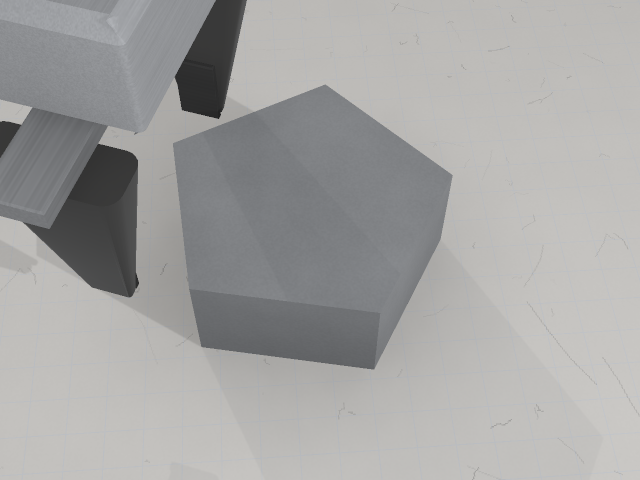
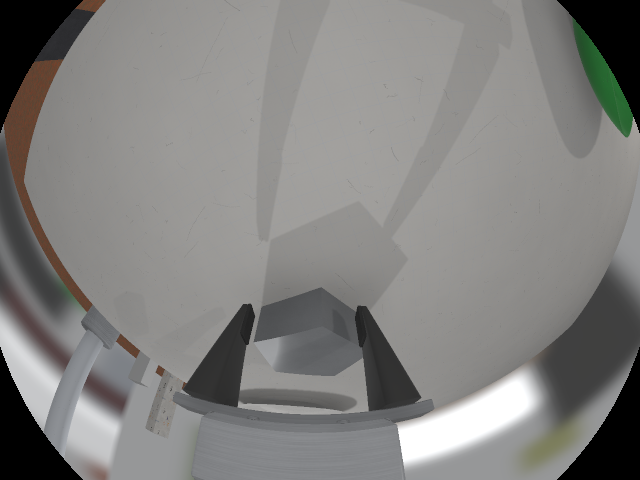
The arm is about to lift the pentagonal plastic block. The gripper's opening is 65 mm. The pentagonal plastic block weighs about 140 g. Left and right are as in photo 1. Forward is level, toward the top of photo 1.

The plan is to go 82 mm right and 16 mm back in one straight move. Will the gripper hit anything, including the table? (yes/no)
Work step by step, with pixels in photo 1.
Path of the gripper's tip: (162, 191) to (433, 235)
Height above the table: 23 mm to 23 mm
After 15 mm, a finger hits the pentagonal plastic block at (189, 279).
Answer: yes
